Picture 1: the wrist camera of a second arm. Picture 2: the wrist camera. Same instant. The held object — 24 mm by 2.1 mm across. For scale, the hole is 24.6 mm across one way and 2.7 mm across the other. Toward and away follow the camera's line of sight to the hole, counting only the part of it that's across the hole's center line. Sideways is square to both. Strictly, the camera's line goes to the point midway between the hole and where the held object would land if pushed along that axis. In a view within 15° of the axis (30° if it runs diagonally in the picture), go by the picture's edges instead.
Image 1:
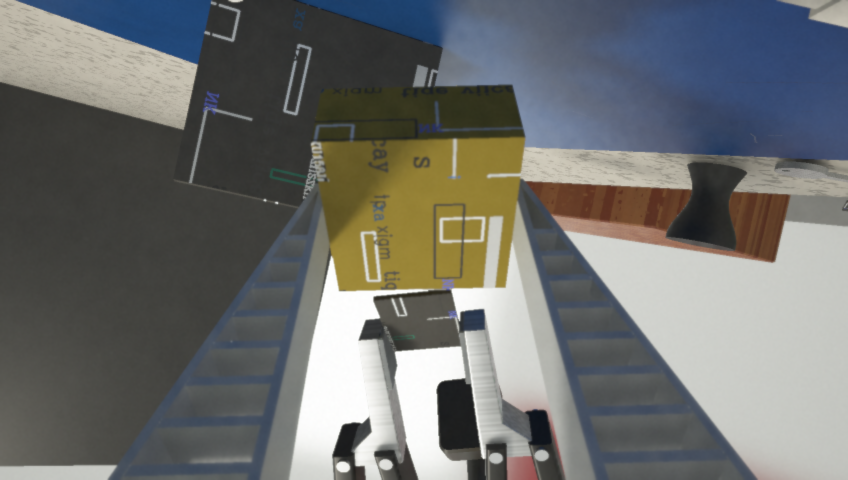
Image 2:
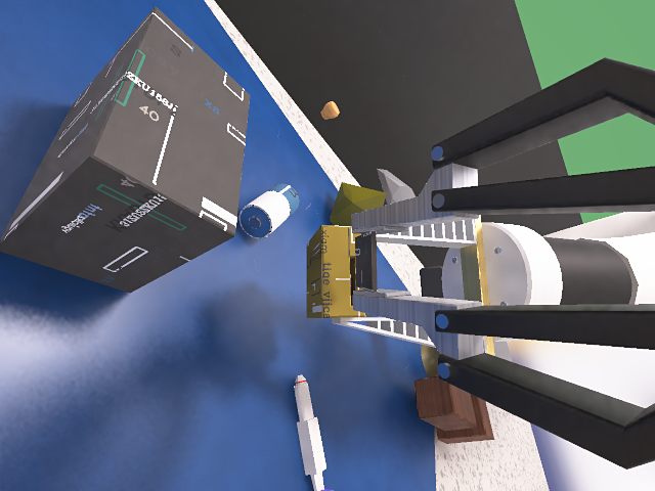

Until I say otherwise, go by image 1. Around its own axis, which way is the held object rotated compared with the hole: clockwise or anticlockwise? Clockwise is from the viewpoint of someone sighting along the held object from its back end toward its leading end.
anticlockwise
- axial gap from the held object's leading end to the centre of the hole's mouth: 8.3 mm
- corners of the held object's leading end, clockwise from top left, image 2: (355, 237), (359, 237), (360, 286), (355, 286)

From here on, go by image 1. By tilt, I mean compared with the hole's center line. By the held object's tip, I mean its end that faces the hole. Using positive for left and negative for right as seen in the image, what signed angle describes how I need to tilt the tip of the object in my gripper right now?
-9°

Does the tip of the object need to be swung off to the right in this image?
Yes.
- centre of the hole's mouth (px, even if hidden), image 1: (440, 275)
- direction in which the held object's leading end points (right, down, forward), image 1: [-0.17, -0.63, -0.76]
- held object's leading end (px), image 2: (357, 261)
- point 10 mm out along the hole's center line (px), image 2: (359, 278)
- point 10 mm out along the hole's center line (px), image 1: (440, 297)
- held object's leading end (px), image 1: (411, 294)
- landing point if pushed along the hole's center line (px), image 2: (352, 264)

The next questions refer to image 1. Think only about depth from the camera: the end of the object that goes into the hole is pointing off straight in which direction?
Toward the camera

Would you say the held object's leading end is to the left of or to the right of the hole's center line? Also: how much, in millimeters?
8.5 mm left
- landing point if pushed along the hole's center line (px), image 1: (410, 275)
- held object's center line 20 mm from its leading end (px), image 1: (422, 328)
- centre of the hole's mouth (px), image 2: (353, 281)
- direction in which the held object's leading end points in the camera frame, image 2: [-0.12, 0.05, 0.99]
